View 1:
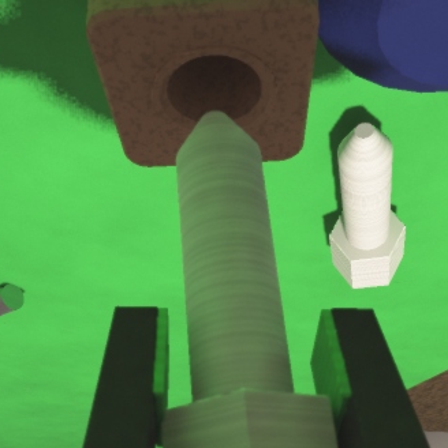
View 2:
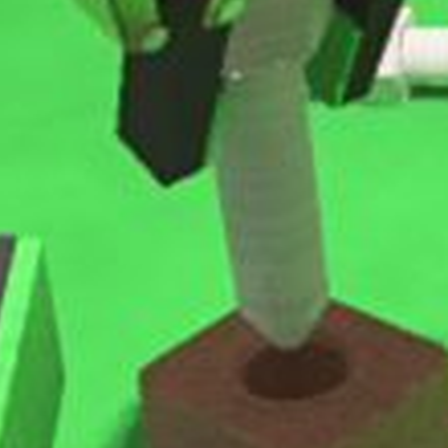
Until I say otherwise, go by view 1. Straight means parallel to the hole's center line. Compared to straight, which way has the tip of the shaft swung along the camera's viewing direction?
Away from the camera
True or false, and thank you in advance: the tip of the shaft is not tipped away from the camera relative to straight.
False
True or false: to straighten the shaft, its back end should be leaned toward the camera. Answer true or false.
false
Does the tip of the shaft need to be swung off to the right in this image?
Yes.
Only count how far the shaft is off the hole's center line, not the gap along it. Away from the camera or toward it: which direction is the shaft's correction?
Toward the camera.
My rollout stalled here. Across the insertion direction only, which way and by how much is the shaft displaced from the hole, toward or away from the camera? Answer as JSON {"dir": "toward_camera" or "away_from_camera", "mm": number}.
{"dir": "away_from_camera", "mm": 1}
